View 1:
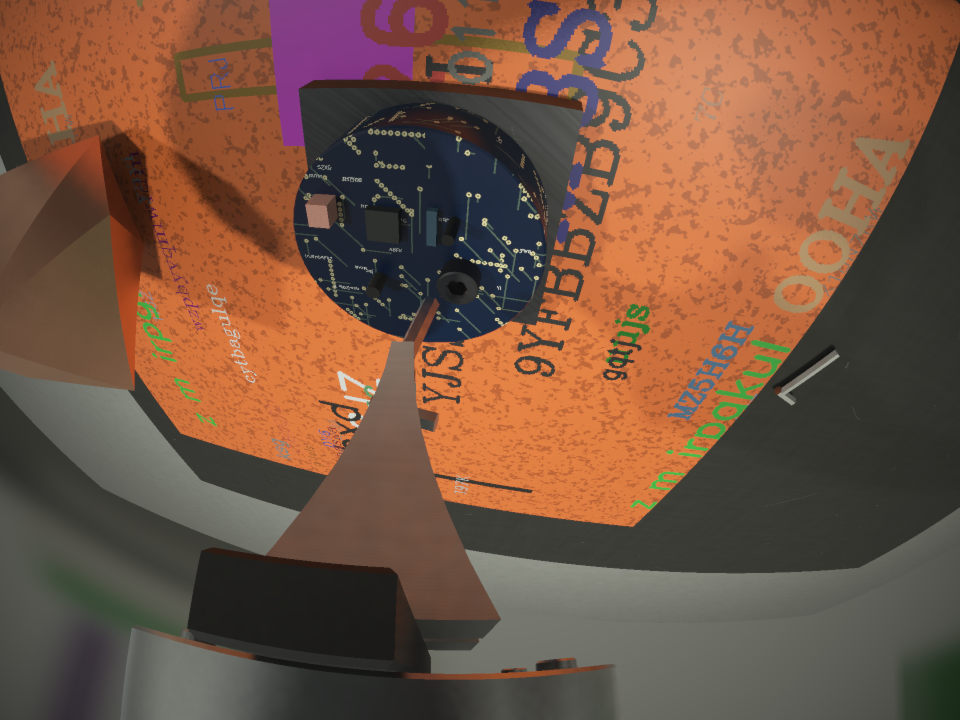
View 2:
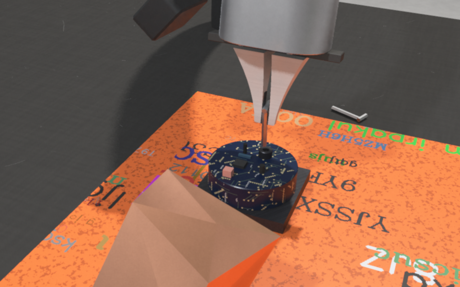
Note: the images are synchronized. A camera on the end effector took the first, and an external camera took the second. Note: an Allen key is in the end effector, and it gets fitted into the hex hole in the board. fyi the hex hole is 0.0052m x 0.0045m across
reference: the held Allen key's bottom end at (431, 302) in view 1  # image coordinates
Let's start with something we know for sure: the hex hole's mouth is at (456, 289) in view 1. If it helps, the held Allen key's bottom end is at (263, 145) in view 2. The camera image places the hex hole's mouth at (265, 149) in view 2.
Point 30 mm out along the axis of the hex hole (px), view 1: (430, 381)
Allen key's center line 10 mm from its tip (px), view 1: (417, 330)
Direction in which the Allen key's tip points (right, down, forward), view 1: [0.24, -0.73, 0.65]
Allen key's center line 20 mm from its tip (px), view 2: (264, 124)
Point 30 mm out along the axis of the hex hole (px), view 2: (268, 115)
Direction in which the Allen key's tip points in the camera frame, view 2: [0.00, 0.80, 0.60]
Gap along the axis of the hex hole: 6.3 mm
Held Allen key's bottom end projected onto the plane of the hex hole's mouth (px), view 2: (263, 152)
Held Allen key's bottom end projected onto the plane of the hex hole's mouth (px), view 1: (436, 285)
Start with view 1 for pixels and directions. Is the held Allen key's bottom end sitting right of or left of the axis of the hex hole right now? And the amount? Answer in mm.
5.1 mm left
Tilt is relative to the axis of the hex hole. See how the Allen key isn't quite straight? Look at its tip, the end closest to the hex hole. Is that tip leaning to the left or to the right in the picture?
Right
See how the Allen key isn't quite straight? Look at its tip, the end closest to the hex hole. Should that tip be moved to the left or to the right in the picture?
Left
